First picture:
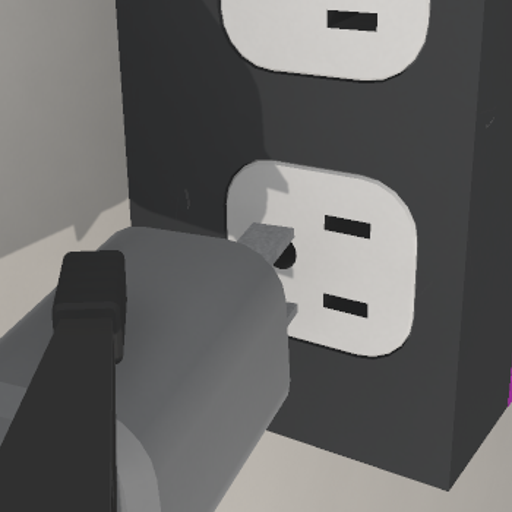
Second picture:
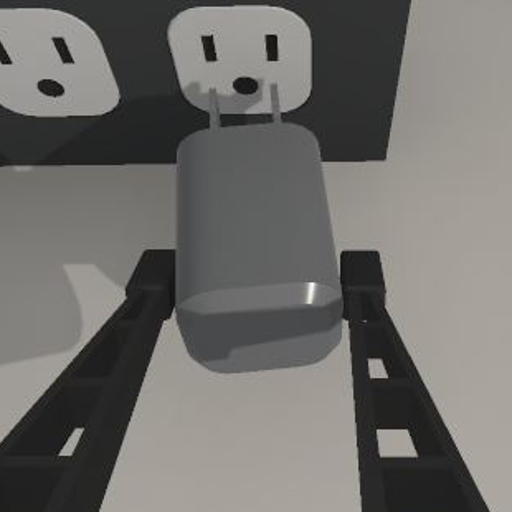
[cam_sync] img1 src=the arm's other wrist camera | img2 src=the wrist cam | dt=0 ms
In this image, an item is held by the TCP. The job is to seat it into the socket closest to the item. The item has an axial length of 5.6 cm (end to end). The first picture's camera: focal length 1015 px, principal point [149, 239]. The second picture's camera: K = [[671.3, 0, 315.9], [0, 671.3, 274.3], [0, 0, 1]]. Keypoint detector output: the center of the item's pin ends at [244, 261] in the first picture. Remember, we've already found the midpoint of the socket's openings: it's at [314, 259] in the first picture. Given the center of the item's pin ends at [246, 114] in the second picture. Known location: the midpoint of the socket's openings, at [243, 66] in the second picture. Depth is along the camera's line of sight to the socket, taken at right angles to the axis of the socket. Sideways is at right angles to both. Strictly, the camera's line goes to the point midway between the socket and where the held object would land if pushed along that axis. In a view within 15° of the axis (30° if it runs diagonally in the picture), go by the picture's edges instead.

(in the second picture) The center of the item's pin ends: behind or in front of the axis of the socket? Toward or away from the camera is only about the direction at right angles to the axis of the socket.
Behind

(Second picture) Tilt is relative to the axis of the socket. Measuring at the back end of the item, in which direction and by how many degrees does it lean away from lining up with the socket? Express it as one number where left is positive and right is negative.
-4°

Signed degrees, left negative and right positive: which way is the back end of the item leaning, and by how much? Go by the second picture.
+4°

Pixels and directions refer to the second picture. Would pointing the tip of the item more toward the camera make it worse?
No

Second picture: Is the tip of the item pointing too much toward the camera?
No
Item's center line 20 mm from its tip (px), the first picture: [186, 331]
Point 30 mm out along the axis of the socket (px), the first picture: [204, 345]
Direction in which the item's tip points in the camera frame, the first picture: [0.47, -0.46, 0.76]
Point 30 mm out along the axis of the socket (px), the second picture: [238, 186]
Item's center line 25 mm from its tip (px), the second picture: [253, 202]
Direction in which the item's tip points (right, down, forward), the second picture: [-0.11, -0.83, 0.55]
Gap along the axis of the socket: 5.4 mm
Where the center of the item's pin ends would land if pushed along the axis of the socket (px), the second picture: [247, 95]
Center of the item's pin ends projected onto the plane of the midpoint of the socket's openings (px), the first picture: [262, 248]

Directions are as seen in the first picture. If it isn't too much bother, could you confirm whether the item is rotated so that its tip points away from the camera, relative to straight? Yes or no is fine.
Yes

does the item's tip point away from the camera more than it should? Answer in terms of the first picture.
yes
